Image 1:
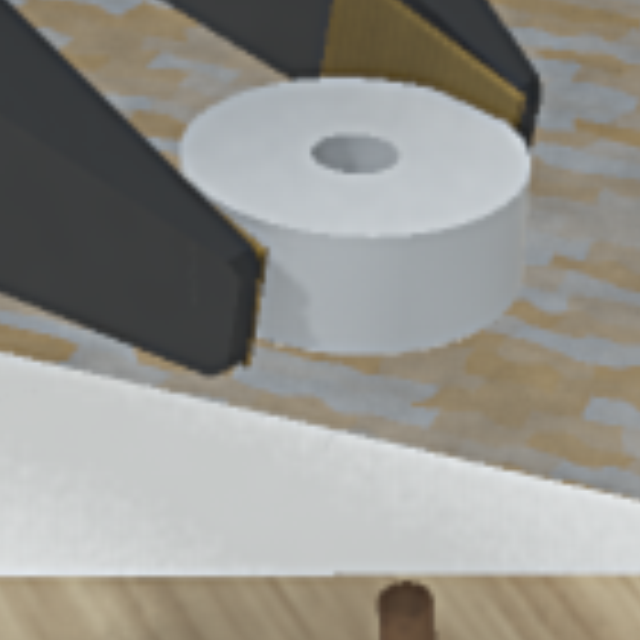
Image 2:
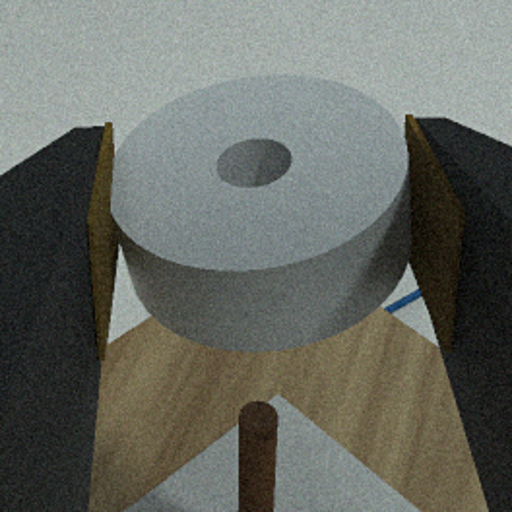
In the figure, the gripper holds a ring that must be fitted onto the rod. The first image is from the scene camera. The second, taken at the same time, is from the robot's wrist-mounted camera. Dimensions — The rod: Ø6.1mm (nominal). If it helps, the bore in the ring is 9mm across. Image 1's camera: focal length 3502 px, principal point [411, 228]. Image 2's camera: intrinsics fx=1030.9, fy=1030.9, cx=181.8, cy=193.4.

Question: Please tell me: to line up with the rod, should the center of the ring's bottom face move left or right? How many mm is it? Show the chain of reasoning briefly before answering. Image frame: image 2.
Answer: Lower end at [267, 244], rod at [258, 416]
Gap along the axis ≈ 41.3 mm
Pushed straight on, it lands at [261, 442]
Its miss has a component of 3.8 px right
Scale that way ≈ 6.55 px/mm
Offset = 3.8 / 6.55 = 0.6 mm
Final answer: 0.6 mm left

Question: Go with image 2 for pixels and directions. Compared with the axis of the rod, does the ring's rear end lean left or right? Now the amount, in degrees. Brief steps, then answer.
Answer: Lower end at [267, 244]
10 mm back along its center line: [257, 184]
If it were straight, that would be at [269, 183]
The difference has a component of 12.1 px left
At about 8.43 px/mm, that's 12.1 / 8.43 = 1.4 mm
Its rear end leans asin(1.4 / 10) = 8° that way, so its lower end points right
Final answer: 8 degrees left

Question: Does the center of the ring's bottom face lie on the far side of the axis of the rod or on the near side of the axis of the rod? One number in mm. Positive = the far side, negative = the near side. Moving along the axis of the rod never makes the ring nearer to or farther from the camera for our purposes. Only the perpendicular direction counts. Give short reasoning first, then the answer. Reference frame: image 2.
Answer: Image 2: lower end at [267, 244], rod at [258, 416]
Image 1: lower end at [349, 270], rod at [405, 599]
Let g be the gap along the axis, d the offset away from image 2's camera, and s the offset to the right in image 2
s ≈ 0.6 mm
In image 2 it looks 21.2 mm out along the axis: 0.6 g + 0.8 d = 21.2
In image 1 it looks 33.9 mm out along the axis: 0.77 g - 0.5 d - 0.4 s = 33.9
Solving: g = 41.4 mm, d = -4.5 mm
Final answer: -4.5
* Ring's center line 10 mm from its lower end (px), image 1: [354, 183]
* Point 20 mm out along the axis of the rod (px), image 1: [395, 453]
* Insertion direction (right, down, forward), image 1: [0.05, 0.83, 0.56]
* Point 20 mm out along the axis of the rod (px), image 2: [260, 329]
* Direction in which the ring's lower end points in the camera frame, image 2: [0.18, 0.75, 0.64]
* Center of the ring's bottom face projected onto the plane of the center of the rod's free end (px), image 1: [372, 581]
